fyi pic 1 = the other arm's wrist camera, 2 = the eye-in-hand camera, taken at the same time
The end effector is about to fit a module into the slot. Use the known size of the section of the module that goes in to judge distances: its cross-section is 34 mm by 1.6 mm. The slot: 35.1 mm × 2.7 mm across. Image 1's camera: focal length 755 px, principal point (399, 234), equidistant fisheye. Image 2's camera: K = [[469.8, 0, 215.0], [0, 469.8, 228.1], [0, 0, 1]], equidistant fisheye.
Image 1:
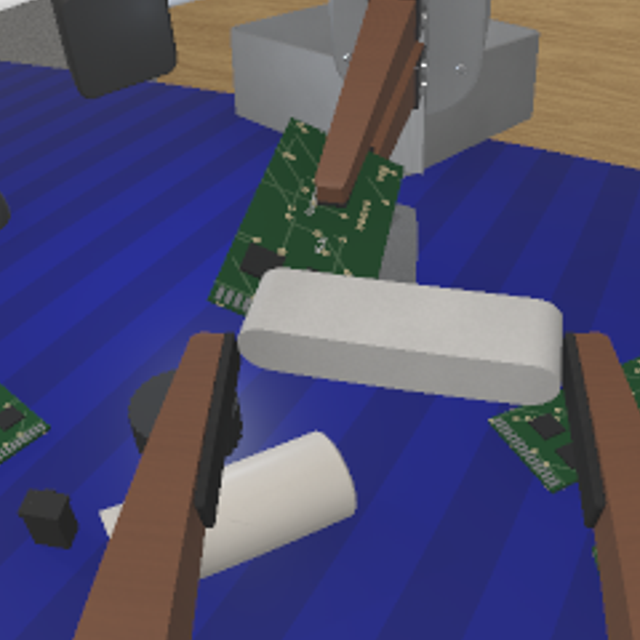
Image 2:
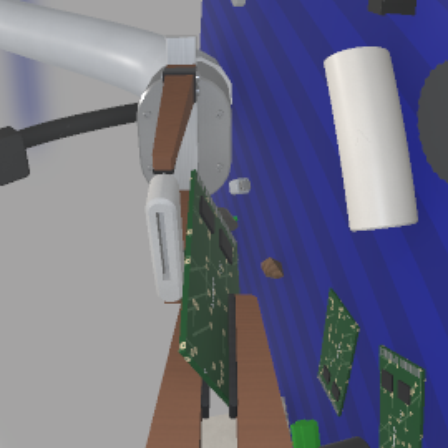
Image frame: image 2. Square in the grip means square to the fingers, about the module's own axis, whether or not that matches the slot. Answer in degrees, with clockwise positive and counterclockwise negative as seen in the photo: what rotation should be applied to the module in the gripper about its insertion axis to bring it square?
+23.7°
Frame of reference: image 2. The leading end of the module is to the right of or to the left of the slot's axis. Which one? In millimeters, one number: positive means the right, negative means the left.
17
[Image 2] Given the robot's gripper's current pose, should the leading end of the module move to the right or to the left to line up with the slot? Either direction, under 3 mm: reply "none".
left
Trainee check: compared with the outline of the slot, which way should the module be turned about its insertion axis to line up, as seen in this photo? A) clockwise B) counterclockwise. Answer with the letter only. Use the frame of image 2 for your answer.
A
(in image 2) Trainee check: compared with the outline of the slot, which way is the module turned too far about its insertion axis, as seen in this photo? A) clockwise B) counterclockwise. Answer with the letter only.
B
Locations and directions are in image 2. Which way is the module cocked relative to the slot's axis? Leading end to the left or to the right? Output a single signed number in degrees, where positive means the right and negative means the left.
-0.2
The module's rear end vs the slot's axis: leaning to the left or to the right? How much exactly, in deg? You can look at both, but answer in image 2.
0.2° right
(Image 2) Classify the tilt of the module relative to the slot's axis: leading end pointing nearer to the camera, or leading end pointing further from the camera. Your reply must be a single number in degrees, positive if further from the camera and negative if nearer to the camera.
1.1
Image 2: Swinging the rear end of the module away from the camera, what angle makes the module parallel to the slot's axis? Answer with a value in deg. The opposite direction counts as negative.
1.1
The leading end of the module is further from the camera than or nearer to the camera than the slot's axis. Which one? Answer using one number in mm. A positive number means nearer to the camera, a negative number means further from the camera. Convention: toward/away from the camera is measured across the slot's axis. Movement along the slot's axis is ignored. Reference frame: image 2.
24
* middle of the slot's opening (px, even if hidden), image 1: (383, 295)
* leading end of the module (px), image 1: (282, 330)
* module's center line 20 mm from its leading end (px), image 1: (305, 264)
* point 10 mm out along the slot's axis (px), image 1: (393, 257)
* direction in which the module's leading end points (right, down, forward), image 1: [-0.15, 0.66, -0.73]
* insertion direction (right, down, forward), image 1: [-0.17, 0.66, -0.73]
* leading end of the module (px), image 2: (215, 208)
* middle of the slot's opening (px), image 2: (163, 248)
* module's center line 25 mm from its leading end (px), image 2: (215, 261)
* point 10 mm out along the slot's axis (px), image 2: (161, 268)
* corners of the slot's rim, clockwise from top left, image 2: (155, 212), (163, 212), (170, 280), (163, 280)
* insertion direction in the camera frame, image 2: [0.01, -0.66, 0.75]
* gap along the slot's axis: 4 mm
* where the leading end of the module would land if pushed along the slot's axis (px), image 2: (215, 201)
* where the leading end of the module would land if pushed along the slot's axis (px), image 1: (277, 346)
